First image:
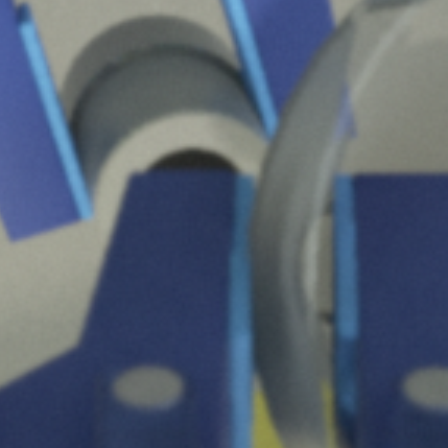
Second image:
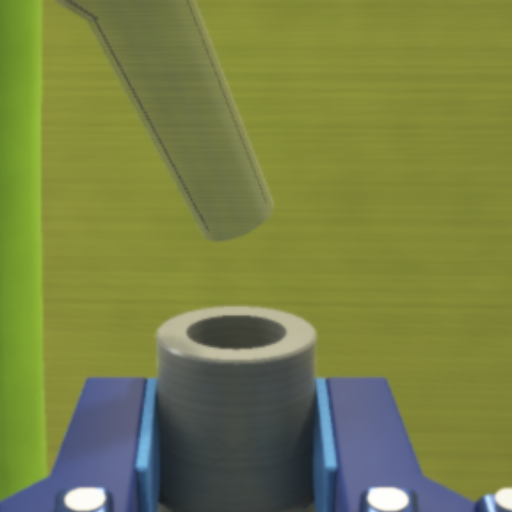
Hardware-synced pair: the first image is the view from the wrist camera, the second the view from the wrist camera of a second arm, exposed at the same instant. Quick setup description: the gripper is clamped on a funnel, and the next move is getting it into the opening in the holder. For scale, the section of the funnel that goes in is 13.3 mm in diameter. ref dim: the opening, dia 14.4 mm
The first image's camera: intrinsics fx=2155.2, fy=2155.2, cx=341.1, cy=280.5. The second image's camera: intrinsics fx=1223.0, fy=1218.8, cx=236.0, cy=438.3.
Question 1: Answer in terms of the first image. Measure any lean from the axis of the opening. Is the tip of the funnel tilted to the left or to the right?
The tip is tilted to the left.
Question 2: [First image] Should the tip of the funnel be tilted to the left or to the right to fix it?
The tip should be tilted to the right.
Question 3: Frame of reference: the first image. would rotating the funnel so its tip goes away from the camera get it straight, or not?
no
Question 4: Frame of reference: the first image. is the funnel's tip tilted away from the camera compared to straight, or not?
yes
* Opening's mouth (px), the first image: (191, 205)
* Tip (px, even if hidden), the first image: (208, 257)
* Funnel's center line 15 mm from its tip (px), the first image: (269, 260)
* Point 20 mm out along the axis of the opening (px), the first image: (214, 266)
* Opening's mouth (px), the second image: (236, 331)
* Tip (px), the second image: (238, 218)
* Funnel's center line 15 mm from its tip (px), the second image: (193, 123)
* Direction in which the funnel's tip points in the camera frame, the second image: [0.38, 0.73, 0.57]
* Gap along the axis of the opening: 16.4 mm
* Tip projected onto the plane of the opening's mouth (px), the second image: (238, 331)
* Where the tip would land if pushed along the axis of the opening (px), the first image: (190, 207)
